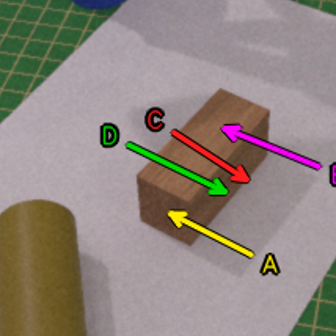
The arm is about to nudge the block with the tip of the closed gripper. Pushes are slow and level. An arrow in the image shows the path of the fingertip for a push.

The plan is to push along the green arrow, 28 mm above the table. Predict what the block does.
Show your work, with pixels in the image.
The push goes from (128, 144) to (224, 191).
In the image, it goes mostly right.
The center of mass is at (205, 165). Projected to the push's height, it's at (205, 153).
The push's line passes below the center of mass.
Pushing right, below the center of mass, turns it counterclockwise.
Answer: It slides, and turns counterclockwise by about 55° (seen from above).
